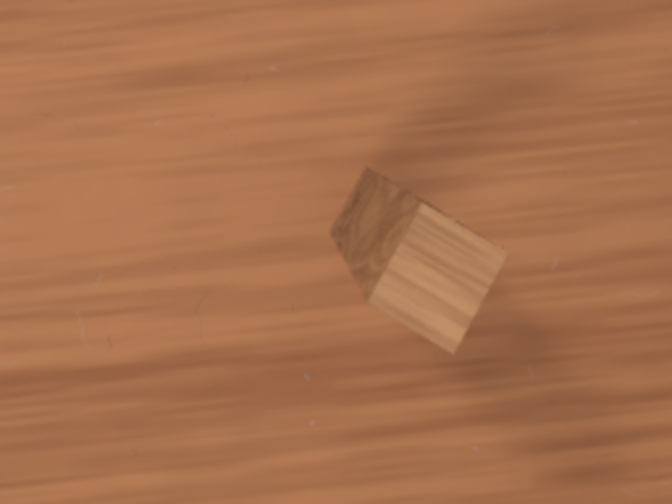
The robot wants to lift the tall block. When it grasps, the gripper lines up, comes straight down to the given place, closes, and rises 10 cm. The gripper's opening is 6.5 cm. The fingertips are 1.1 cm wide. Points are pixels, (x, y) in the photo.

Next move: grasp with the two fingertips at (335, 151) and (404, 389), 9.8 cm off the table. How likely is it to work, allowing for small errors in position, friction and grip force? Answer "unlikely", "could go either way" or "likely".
unlikely
